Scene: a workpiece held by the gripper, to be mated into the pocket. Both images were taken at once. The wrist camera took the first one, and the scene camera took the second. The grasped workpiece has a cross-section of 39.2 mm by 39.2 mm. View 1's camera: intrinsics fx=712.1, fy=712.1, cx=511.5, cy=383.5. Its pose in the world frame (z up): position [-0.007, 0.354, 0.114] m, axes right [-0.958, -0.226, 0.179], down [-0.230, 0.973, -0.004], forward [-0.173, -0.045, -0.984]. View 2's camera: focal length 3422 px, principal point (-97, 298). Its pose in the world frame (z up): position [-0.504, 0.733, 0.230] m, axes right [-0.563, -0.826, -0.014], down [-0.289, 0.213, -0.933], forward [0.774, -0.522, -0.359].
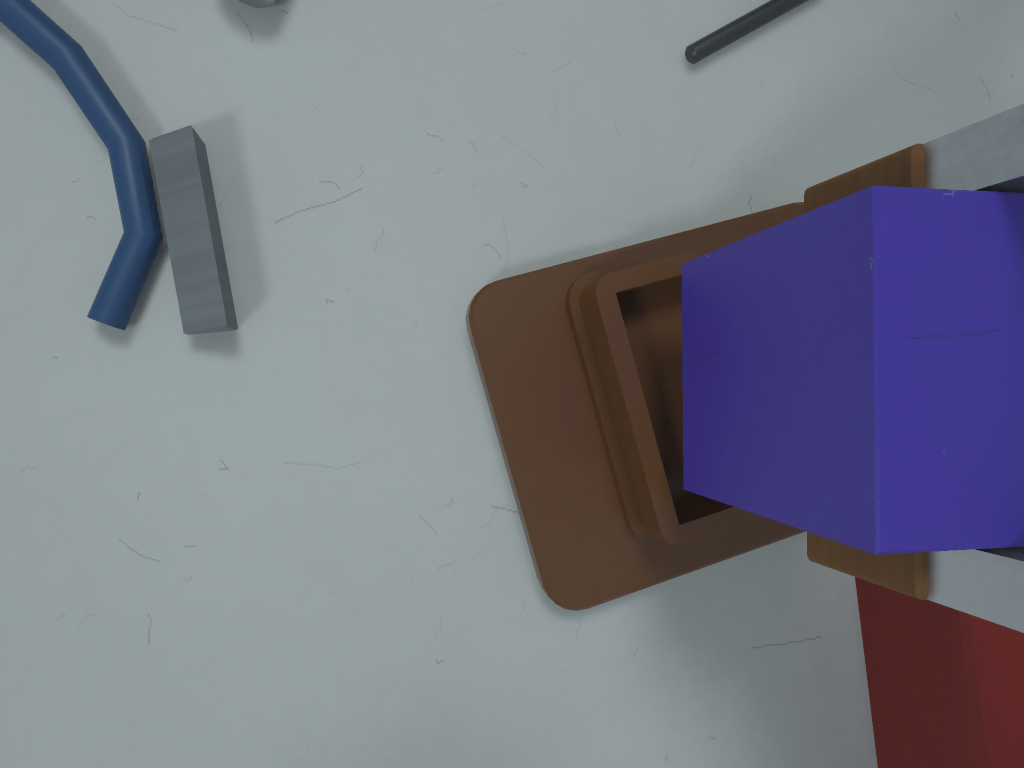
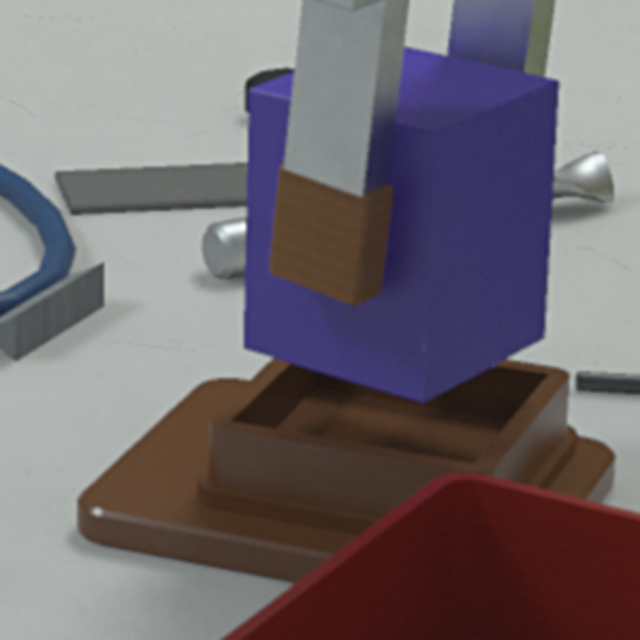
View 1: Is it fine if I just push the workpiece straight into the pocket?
Not yet. Turn the workpiece 16° anticlockwise, as seen from its back end. Then push it straight in.
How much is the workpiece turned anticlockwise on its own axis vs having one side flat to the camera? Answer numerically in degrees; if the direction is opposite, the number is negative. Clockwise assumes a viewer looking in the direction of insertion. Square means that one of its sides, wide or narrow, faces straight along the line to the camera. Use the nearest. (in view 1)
-1
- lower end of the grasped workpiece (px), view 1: (784, 376)
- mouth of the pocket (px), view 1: (755, 376)
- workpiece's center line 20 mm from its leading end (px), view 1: (858, 374)
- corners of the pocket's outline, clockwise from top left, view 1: (615, 292), (828, 234), (885, 455), (679, 525)
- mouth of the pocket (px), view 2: (392, 397)
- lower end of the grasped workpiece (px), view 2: (394, 344)
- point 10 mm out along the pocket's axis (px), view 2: (394, 346)
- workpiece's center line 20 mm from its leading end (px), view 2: (398, 241)
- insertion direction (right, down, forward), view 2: [0.01, 0.93, 0.36]
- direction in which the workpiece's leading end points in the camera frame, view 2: [0.01, 0.93, 0.36]
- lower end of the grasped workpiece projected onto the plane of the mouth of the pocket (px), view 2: (392, 397)
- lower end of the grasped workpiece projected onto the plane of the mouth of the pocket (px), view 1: (755, 377)
